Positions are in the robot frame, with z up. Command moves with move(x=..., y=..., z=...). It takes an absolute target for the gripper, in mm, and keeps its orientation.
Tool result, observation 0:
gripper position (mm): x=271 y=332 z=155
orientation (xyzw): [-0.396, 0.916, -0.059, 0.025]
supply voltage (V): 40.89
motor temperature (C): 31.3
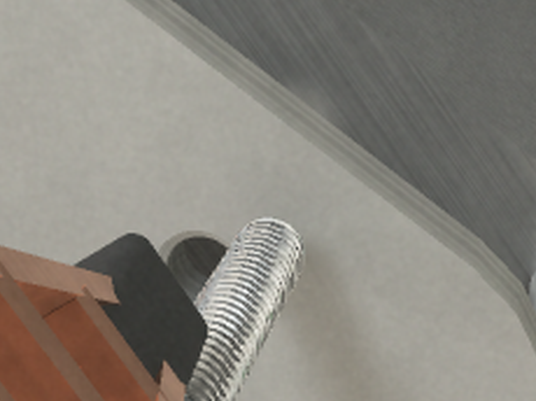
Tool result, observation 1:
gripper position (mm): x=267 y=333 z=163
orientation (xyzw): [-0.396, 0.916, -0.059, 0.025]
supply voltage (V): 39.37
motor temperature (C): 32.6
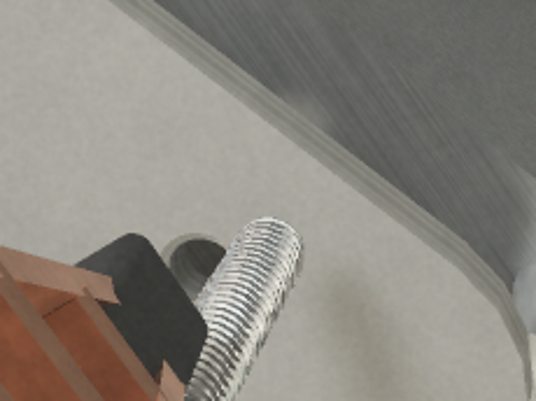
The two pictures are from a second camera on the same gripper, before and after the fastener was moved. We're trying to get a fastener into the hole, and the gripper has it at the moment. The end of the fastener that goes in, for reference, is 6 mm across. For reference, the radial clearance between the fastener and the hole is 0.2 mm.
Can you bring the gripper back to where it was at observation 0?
move(x=271, y=332, z=155)
